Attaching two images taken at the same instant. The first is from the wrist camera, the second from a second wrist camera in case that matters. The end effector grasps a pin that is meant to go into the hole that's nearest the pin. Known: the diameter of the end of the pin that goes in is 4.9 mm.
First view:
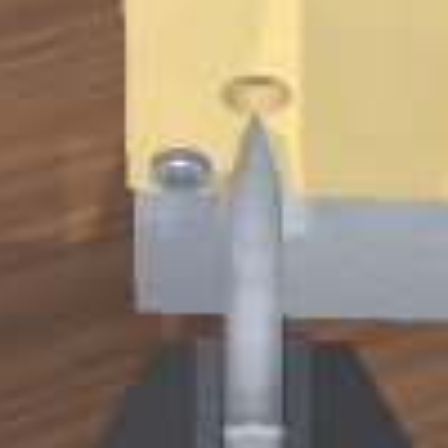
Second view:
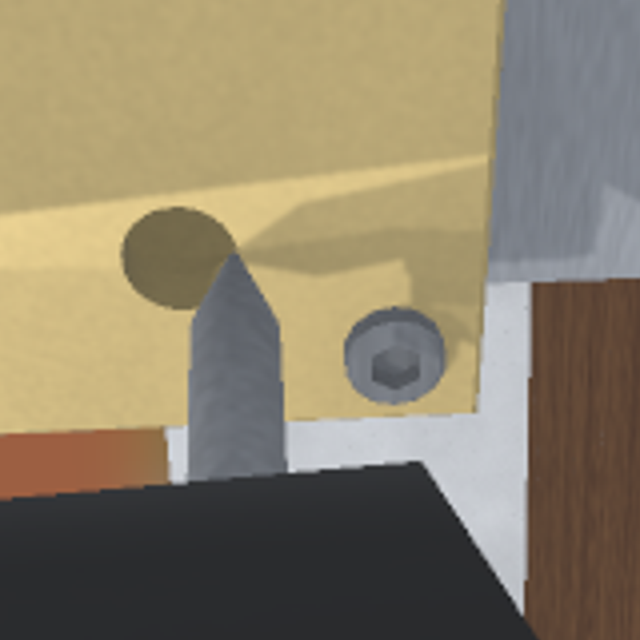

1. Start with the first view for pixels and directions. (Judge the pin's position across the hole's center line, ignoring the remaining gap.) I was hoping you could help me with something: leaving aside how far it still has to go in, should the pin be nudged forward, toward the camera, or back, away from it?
forward
